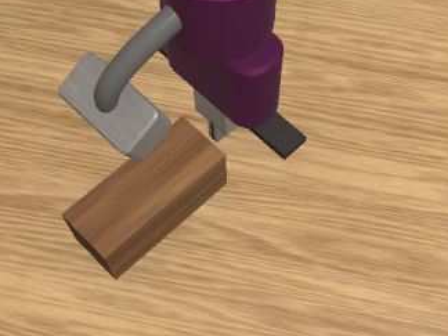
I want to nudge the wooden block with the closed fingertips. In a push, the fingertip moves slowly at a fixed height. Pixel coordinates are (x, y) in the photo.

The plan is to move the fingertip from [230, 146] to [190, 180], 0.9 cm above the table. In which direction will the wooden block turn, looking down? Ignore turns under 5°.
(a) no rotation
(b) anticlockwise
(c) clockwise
a
